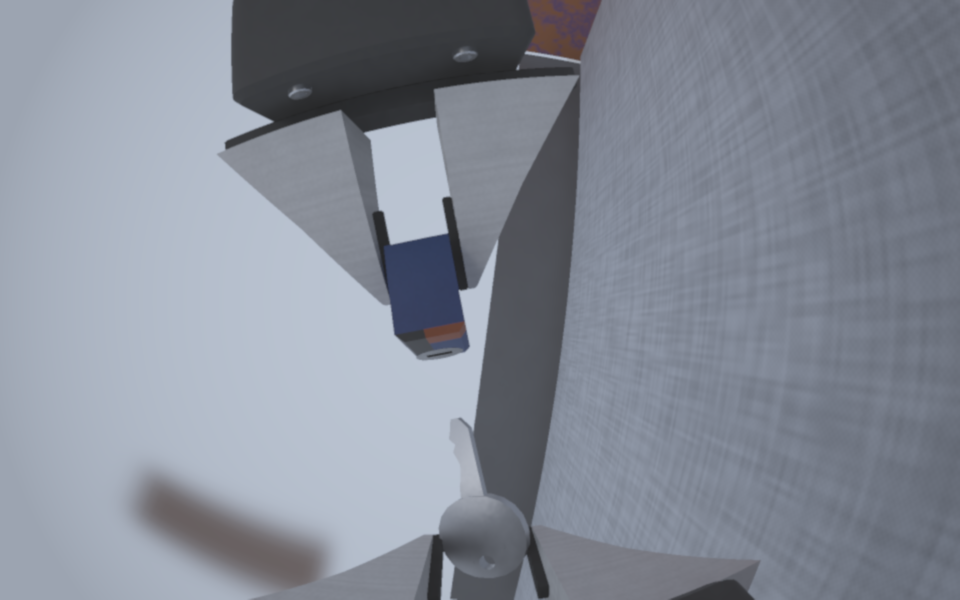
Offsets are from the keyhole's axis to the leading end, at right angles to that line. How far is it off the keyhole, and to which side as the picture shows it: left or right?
1 mm to the right

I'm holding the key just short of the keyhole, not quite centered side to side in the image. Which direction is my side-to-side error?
Rightward.

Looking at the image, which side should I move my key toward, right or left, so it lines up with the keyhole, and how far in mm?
Left, 1 mm
